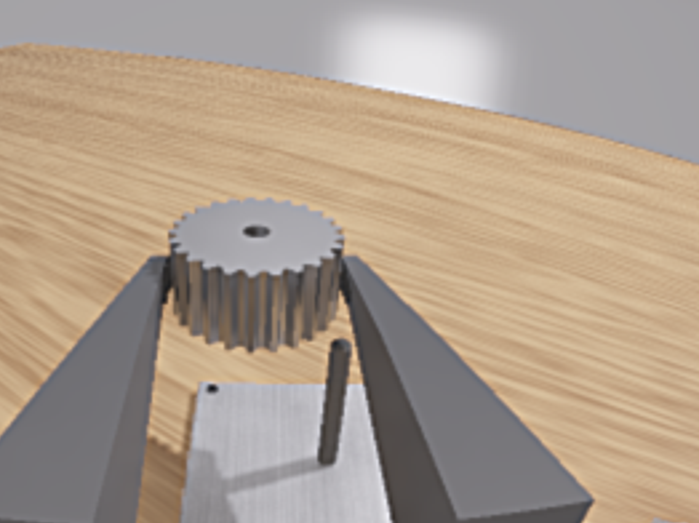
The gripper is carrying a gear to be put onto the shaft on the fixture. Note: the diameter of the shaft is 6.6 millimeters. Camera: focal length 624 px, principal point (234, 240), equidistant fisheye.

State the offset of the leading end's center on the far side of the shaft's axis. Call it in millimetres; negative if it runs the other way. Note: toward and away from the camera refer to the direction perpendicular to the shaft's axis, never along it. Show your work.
Leading end at (255, 303), shaft at (341, 343)
Gap along the axis ≈ 7.9 mm
Pushed straight on, it lands at (254, 326)
Its miss has a component of 11.7 px away from the camera
Scale that way ≈ 2.0 px/mm
Offset = 11.7 / 2.0 = 5.8 mm
So: 5.8

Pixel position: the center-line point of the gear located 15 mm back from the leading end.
(256, 256)

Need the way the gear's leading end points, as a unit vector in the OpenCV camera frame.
[0.00, 0.89, 0.45]

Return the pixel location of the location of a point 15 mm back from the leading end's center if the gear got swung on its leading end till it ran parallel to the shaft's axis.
(256, 256)
